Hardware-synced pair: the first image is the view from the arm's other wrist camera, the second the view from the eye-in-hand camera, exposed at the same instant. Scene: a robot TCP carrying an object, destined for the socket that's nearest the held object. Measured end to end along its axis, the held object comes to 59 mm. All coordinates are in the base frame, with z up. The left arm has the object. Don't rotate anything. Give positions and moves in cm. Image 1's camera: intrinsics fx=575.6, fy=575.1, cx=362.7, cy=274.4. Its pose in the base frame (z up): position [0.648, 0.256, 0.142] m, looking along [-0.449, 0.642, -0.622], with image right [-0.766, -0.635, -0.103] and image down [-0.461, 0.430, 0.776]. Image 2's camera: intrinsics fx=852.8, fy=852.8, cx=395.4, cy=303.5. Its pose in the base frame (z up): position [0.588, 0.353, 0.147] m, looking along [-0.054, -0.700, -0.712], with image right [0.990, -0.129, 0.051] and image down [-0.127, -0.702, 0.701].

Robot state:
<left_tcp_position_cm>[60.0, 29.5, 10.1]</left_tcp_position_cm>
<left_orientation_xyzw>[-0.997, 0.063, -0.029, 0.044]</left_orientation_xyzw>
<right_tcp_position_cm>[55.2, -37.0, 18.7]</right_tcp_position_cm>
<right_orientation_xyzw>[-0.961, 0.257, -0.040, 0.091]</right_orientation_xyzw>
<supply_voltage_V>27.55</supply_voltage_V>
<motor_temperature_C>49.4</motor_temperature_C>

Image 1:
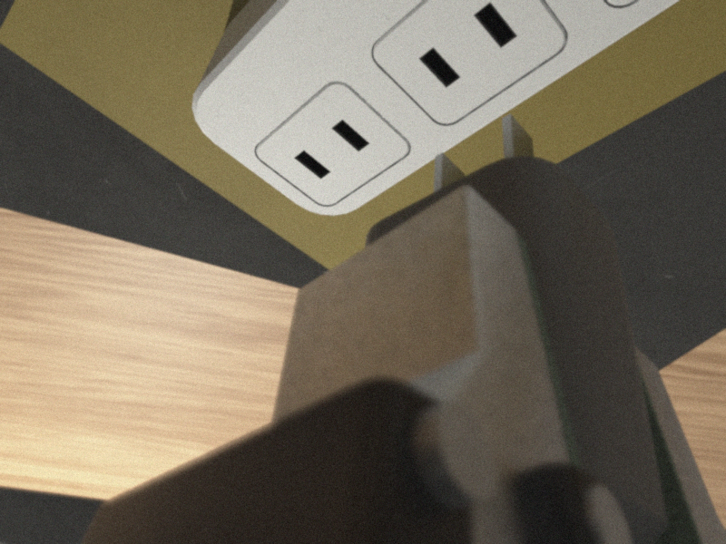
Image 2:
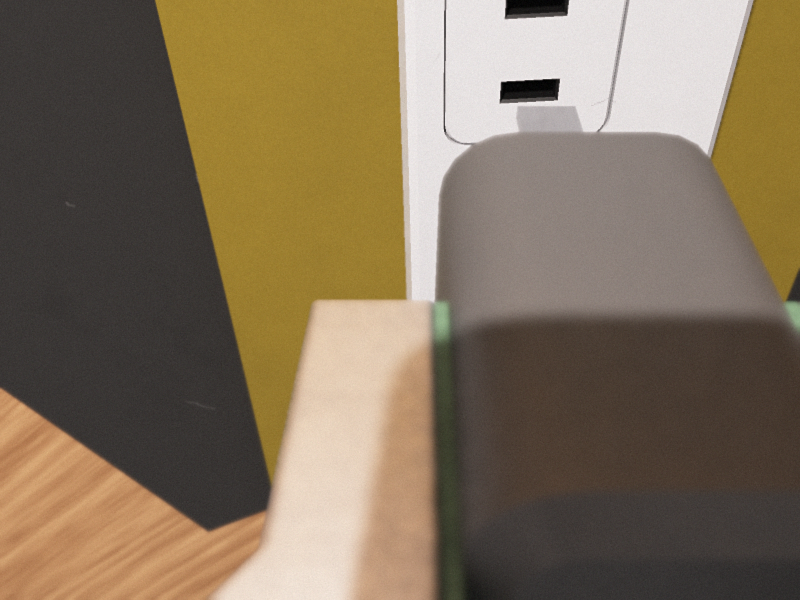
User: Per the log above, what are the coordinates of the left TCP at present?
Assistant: [60.0, 29.5, 10.1]
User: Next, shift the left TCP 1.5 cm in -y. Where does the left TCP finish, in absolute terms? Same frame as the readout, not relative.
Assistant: [60.0, 28.0, 10.1]
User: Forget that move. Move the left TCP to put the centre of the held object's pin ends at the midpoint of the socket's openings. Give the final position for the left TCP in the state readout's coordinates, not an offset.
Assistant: [60.4, 29.5, 7.6]
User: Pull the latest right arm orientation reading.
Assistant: [-0.961, 0.257, -0.040, 0.091]
